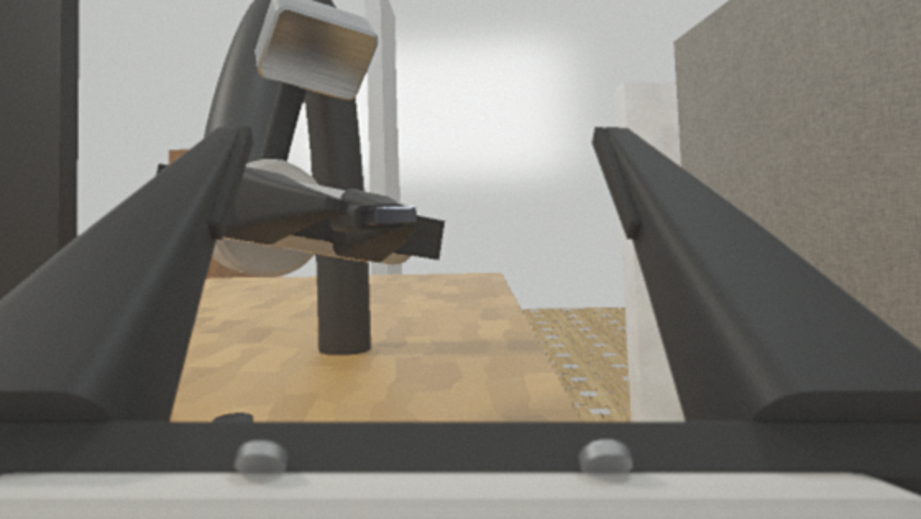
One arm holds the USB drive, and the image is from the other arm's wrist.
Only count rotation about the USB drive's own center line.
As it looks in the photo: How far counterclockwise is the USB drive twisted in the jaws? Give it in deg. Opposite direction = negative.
+12

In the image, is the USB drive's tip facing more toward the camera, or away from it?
Toward

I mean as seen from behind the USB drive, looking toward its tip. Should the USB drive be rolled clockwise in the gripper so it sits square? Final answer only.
No

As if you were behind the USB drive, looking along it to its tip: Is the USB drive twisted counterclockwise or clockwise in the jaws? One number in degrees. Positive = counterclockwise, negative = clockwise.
-12
